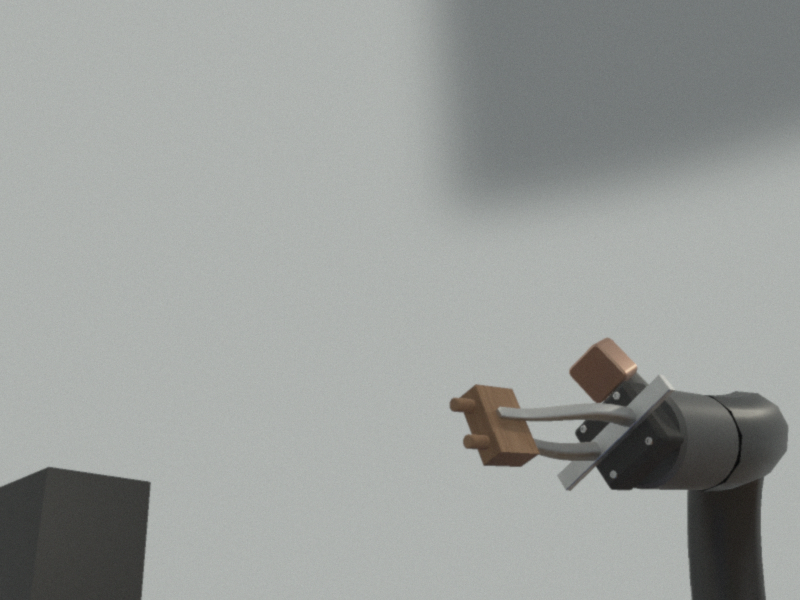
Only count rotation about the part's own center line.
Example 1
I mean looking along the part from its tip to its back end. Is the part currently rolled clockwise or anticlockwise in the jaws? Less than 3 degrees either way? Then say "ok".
clockwise
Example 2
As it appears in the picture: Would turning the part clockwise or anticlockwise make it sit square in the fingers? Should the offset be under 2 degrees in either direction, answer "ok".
anticlockwise
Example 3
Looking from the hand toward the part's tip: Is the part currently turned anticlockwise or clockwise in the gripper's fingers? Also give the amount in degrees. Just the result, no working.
10 degrees anticlockwise
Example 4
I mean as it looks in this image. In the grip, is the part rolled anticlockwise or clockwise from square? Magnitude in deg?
10 degrees clockwise
